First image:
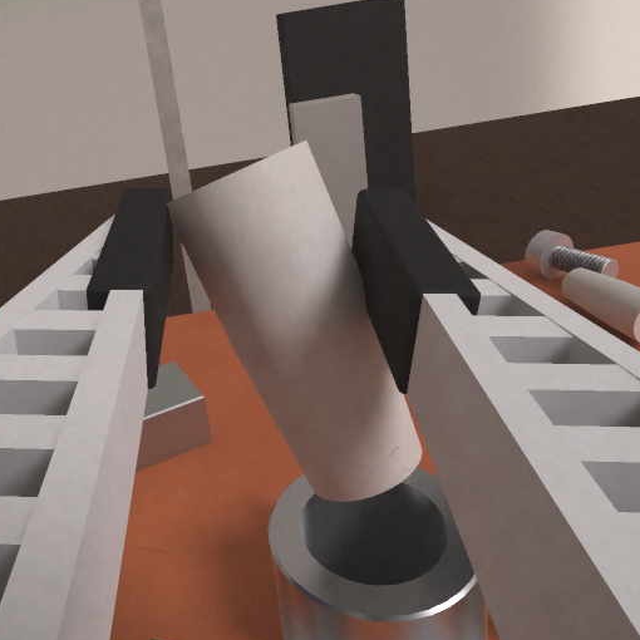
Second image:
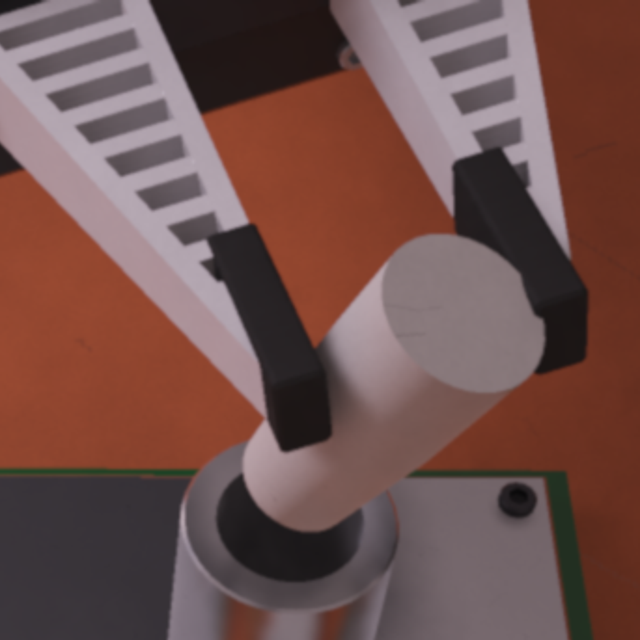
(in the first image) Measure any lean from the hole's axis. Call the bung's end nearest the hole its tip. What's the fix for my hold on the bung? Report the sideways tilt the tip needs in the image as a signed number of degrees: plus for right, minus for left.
-18°

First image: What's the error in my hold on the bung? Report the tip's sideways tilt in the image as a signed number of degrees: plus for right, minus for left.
18°

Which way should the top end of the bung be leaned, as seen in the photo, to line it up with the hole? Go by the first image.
Right

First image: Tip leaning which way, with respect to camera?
Toward the camera.
